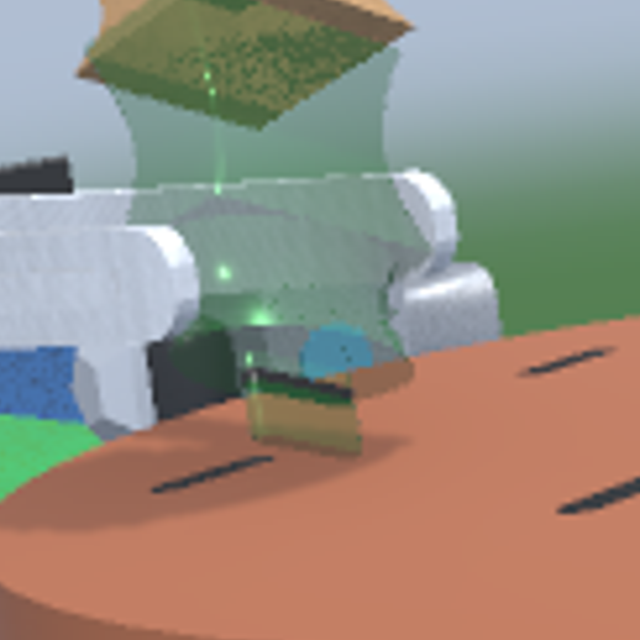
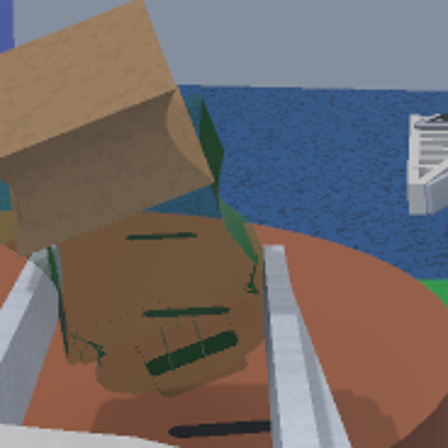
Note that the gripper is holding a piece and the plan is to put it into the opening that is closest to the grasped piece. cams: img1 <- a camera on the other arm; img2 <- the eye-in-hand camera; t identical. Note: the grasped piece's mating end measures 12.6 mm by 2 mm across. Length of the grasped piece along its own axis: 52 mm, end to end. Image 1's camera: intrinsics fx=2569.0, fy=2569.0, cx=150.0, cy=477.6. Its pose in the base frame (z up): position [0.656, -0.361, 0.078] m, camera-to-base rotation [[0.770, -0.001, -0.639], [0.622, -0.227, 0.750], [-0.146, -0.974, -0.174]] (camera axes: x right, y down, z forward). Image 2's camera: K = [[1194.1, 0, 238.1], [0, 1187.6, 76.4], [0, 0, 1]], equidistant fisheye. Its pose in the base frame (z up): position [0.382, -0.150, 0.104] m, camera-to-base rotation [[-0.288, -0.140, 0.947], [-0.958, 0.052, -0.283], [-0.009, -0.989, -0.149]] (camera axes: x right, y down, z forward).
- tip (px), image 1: (308, 447)
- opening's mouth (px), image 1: (213, 473)
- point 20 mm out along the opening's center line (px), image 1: (180, 249)
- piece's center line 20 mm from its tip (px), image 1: (274, 236)
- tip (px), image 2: (205, 379)
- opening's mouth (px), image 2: (224, 428)
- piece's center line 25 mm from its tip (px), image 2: (142, 249)
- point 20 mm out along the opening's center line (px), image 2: (222, 281)
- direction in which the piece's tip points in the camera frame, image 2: [0.29, 0.79, 0.54]
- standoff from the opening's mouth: 2.4 mm
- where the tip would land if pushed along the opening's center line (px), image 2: (205, 395)
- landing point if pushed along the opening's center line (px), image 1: (311, 474)
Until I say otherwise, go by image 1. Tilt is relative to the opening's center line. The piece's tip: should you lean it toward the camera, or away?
away
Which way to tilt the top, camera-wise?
Toward the camera.
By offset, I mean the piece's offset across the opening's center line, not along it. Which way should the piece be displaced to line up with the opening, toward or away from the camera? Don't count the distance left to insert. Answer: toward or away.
away
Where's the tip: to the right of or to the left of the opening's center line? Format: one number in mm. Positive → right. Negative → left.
8.5
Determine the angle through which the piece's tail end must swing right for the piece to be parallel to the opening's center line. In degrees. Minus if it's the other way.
1
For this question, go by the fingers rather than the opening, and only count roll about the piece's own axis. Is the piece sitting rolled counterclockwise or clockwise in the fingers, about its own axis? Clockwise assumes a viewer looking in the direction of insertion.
counterclockwise
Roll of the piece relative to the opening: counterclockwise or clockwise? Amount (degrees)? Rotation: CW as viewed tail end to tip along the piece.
1 degree counterclockwise
